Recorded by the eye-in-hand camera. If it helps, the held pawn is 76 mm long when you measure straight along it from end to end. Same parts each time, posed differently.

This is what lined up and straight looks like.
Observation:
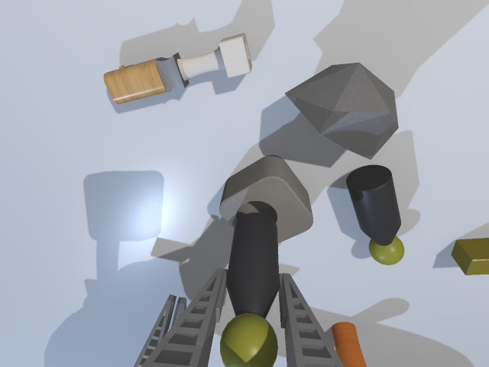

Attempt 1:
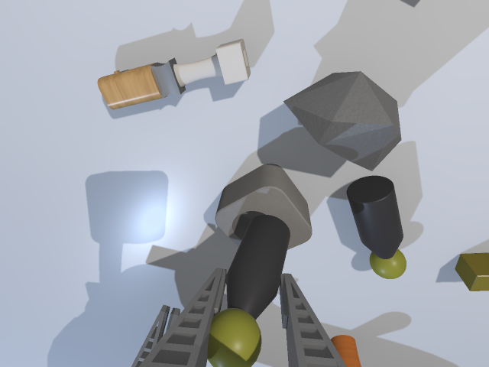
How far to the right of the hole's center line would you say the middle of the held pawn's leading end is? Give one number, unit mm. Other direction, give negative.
9.3

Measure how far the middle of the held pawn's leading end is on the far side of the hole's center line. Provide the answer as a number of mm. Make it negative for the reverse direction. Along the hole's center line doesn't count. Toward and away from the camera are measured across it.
-0.4

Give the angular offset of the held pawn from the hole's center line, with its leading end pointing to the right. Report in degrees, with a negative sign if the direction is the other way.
12
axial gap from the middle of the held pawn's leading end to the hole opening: 2.6 mm

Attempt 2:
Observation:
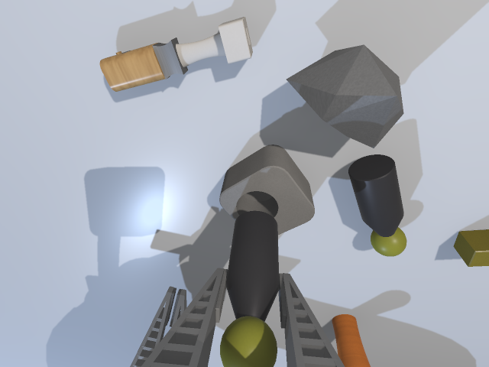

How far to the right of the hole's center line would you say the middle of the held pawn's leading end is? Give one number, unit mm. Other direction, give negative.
0.0

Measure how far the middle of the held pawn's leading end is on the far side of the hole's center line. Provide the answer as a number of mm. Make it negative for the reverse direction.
3.9

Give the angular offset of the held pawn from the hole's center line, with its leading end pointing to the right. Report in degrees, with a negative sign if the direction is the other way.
0
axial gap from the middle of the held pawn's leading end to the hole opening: 11.2 mm

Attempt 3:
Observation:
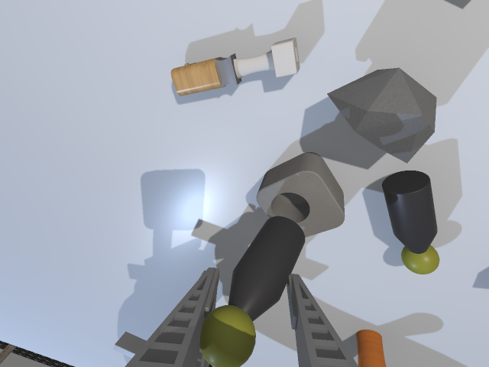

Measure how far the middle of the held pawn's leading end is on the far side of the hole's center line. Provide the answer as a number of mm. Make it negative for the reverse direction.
-2.5

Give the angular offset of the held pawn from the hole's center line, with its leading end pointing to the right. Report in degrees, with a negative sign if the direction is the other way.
12
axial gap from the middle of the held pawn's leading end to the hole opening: 26.8 mm

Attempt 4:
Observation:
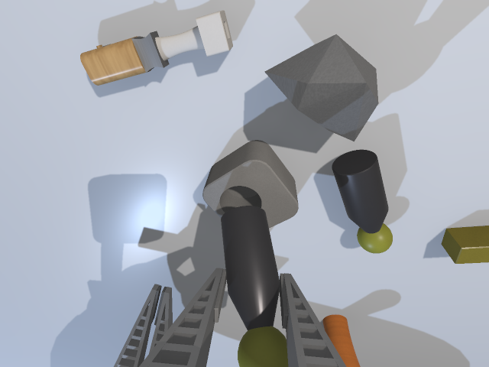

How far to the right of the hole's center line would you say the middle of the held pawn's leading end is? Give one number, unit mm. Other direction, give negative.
2.6

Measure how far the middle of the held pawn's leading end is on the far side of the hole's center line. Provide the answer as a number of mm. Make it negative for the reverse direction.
-2.9

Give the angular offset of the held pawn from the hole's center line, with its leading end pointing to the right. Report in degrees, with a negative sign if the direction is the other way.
-14
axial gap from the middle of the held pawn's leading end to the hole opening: 14.9 mm
